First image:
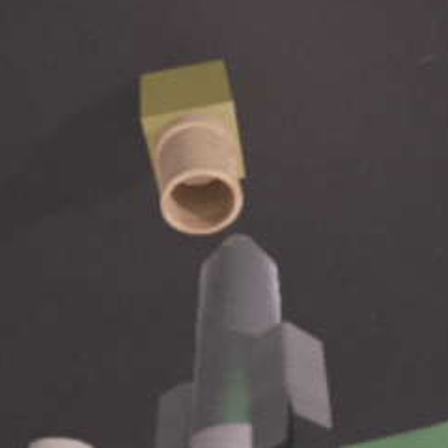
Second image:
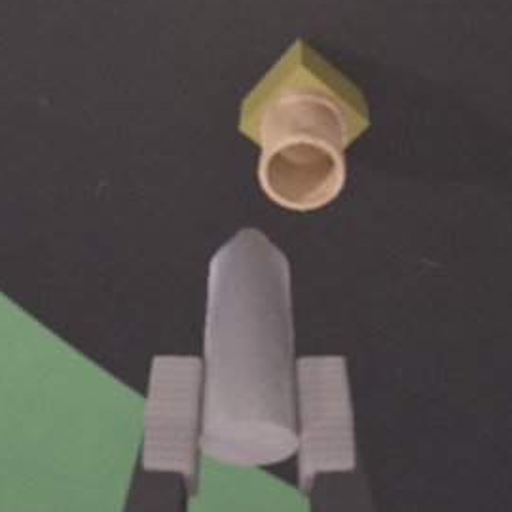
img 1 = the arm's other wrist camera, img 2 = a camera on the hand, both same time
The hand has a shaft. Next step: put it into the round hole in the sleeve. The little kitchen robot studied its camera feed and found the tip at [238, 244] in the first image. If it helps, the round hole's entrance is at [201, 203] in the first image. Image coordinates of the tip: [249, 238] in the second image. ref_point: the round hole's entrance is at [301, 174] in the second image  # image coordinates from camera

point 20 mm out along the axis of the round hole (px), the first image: [206, 241]
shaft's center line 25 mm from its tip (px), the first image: [239, 311]
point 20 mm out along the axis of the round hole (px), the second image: [300, 209]
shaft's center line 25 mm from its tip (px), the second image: [249, 306]
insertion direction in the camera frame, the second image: [0.10, -0.46, 0.88]
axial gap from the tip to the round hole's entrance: 34.3 mm
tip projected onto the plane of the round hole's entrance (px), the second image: [260, 174]
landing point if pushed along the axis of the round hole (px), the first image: [225, 176]
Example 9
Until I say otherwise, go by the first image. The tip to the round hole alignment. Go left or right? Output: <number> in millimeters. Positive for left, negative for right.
9.5
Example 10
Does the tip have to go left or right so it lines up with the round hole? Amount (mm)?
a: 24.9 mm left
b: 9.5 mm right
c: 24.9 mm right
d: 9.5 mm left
d
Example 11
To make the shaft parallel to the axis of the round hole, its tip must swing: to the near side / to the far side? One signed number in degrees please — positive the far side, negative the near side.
0
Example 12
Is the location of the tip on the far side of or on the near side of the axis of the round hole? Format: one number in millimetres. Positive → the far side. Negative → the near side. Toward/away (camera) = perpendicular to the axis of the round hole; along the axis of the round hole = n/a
-9.6
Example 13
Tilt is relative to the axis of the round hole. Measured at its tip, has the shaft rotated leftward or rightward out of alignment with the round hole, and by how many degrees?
Rightward, 7°
